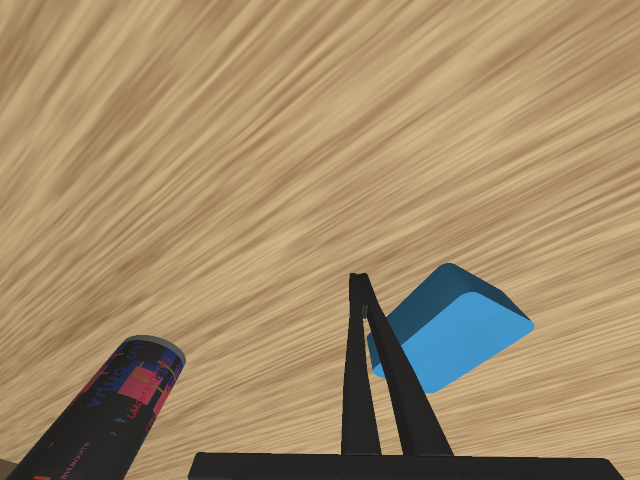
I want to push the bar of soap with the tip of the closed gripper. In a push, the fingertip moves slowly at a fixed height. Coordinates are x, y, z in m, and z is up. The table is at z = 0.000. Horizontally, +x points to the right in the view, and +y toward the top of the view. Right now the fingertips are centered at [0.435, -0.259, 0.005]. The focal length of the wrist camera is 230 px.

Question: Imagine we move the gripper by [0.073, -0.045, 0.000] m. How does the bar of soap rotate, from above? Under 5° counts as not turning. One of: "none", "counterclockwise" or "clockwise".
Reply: clockwise

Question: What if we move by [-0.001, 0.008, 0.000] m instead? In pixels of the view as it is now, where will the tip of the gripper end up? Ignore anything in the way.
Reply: [357, 269]

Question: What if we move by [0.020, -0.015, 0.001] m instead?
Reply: [386, 299]

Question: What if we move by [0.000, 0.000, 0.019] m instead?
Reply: [362, 300]

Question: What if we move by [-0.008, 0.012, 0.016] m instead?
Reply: [348, 281]

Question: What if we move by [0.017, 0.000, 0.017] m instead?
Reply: [390, 298]

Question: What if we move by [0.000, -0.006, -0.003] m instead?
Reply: [356, 283]
